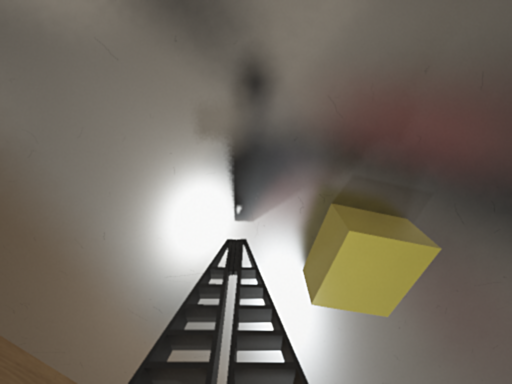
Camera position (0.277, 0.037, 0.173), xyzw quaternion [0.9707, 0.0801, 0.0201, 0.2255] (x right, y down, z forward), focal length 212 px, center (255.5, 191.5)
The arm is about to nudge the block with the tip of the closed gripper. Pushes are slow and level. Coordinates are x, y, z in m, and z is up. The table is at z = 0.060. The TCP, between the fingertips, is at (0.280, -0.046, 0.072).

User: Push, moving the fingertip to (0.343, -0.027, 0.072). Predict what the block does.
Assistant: It slides, and turns clockwise by about 25° (seen from above).

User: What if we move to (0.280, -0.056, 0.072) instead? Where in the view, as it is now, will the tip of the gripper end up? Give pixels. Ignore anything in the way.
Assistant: (234, 253)

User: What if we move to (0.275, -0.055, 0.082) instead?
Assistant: (225, 263)
